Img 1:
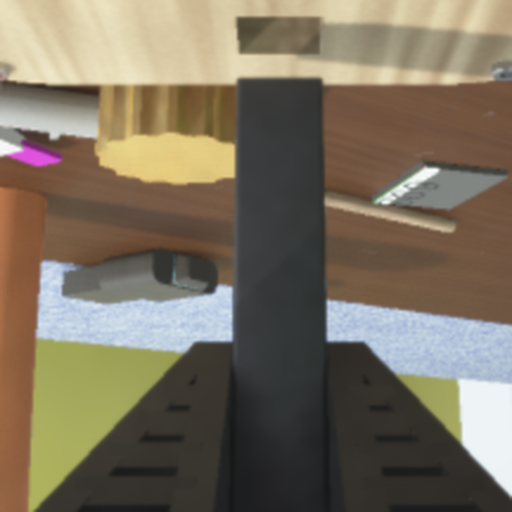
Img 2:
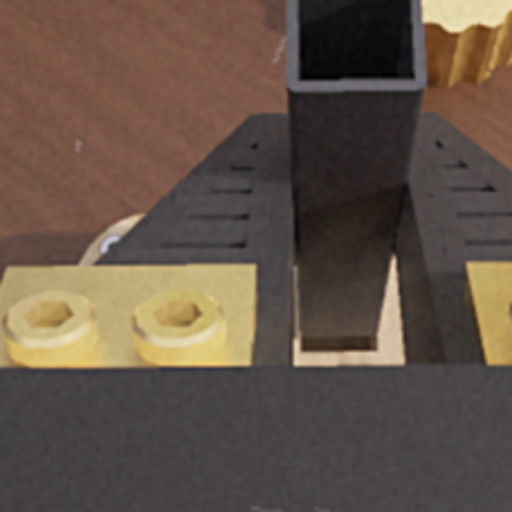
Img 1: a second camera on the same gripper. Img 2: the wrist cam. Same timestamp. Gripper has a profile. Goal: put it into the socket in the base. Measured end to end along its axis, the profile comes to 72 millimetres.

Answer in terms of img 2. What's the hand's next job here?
It's lined up and straight, so guide it straight in.

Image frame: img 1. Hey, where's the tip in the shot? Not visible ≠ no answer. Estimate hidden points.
(279, 94)

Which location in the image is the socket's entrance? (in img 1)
(279, 36)

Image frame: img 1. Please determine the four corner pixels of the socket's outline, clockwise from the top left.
(235, 16), (324, 16), (320, 54), (239, 54)

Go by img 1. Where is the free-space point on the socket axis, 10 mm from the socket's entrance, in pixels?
(279, 112)

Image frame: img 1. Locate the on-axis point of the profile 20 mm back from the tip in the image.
(279, 258)

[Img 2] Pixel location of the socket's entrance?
(337, 313)

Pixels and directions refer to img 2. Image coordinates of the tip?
(338, 297)

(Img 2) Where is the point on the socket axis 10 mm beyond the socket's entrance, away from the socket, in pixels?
(338, 292)

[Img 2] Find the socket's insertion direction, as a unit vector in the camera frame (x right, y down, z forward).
[0.03, 0.39, 0.92]

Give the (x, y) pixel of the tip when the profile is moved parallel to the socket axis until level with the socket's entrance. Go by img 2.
(337, 313)

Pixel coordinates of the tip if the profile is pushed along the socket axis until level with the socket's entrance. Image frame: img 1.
(279, 36)
